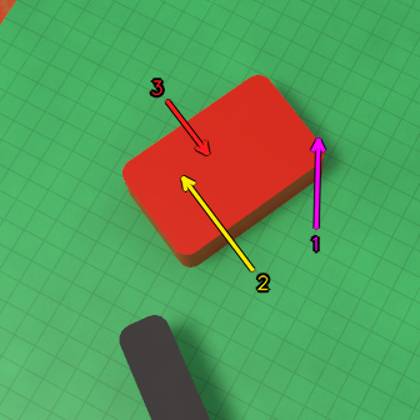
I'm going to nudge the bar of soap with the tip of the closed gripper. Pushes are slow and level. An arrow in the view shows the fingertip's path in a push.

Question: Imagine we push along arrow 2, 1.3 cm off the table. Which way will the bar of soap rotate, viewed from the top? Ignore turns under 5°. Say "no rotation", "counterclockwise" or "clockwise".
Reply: clockwise
